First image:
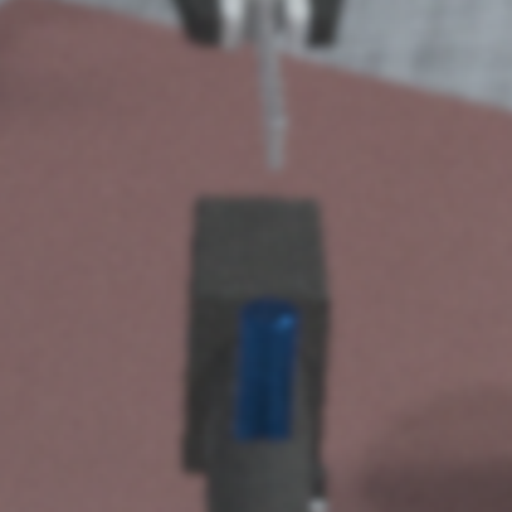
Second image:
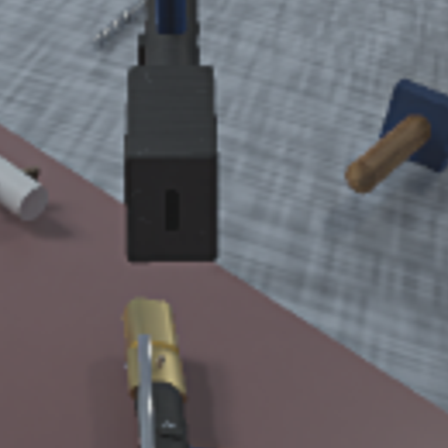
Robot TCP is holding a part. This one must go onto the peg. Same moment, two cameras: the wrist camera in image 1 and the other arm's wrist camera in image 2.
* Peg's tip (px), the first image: (277, 147)
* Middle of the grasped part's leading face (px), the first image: (252, 276)
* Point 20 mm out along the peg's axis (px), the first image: (290, 255)
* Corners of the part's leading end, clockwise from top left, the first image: (193, 192), (321, 196), (310, 359), (184, 356)
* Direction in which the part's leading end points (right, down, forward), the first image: [-0.09, -0.17, 0.98]
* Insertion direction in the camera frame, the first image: [-0.12, -0.27, 0.96]
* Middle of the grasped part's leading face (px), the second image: (171, 210)
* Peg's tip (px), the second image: (144, 355)
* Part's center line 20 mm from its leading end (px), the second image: (171, 113)
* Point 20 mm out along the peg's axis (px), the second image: (141, 243)
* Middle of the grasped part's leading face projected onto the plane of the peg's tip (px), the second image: (180, 346)
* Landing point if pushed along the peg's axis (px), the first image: (241, 138)
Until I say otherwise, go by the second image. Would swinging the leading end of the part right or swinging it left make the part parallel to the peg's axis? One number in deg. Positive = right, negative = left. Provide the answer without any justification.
2
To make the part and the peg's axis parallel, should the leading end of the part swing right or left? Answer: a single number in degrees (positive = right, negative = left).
2
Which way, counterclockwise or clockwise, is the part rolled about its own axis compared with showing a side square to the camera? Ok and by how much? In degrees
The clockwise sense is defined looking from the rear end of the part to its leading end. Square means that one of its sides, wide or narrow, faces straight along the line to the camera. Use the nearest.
1 deg clockwise
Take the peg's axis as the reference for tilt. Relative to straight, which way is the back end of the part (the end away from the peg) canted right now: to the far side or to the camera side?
Camera side
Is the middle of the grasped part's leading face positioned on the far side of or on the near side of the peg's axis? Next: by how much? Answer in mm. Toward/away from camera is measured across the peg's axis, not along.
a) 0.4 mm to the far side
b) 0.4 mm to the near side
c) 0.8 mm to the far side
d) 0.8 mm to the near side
d
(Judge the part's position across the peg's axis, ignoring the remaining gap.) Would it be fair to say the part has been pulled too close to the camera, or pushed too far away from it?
pulled
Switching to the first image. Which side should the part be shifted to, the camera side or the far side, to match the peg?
The far side, 1.3 mm.
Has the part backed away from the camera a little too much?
No
